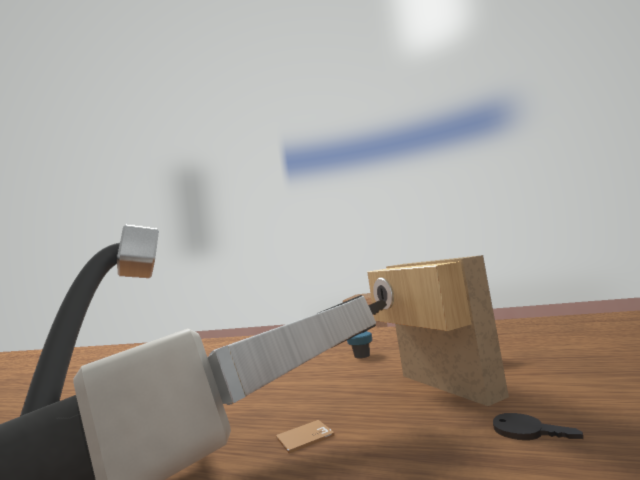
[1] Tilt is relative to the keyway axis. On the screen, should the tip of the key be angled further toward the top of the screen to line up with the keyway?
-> No
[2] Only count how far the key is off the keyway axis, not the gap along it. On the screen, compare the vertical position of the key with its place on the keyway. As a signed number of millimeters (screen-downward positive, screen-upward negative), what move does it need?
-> -8.3 mm
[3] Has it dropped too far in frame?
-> Yes
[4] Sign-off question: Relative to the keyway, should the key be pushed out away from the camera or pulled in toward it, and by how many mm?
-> Out away from the camera, 8.8 mm
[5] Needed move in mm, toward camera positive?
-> -8.8 mm
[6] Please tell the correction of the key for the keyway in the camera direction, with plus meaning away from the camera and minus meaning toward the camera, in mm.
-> +8.8 mm
